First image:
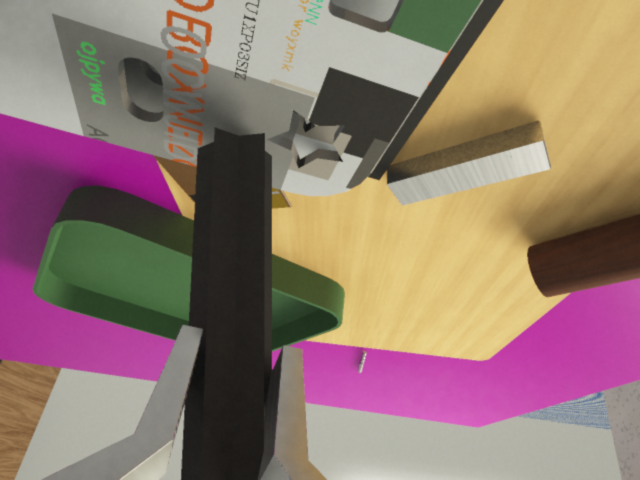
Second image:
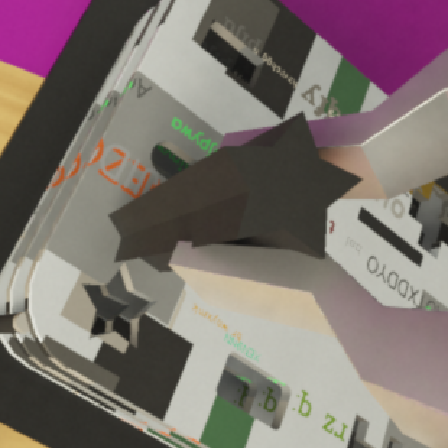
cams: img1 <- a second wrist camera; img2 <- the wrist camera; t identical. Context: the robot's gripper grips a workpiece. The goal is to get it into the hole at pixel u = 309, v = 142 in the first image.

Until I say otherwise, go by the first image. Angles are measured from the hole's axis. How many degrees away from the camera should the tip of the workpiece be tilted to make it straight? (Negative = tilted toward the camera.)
13°
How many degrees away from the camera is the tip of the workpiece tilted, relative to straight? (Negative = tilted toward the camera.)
-13°
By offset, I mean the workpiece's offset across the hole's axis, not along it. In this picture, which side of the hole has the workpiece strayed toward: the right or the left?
It has strayed toward the left.
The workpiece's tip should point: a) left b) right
b
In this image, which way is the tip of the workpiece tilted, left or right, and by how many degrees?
Left, 12 degrees
